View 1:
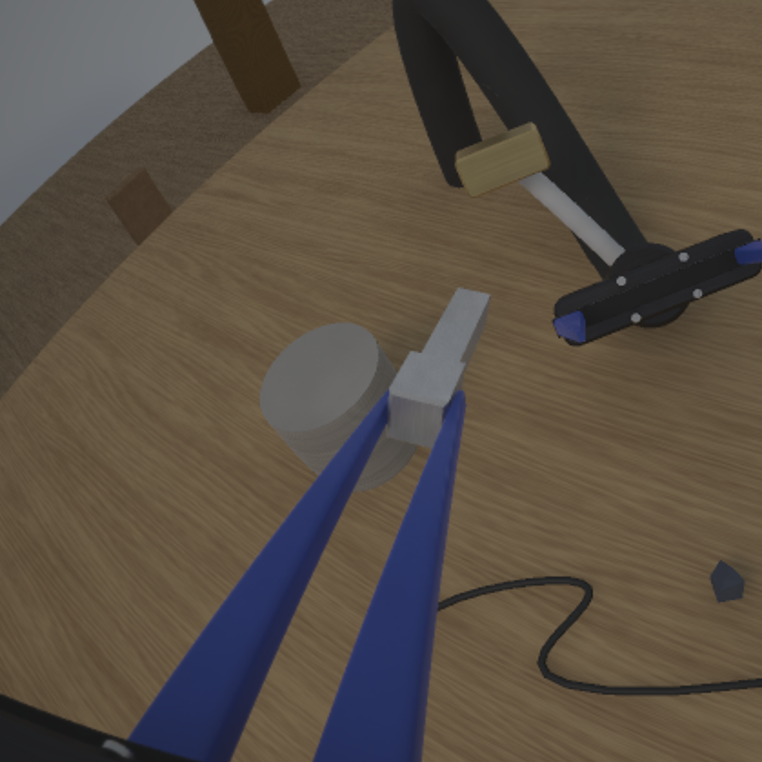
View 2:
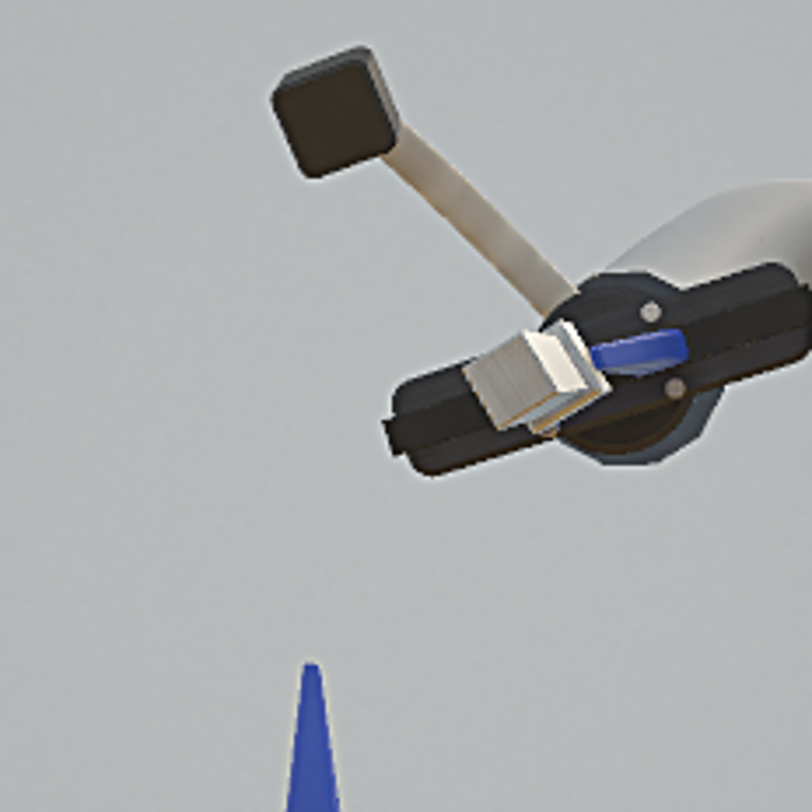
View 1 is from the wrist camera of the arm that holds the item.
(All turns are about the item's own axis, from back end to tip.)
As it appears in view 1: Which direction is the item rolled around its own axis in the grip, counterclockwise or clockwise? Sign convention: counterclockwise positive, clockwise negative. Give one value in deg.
-14
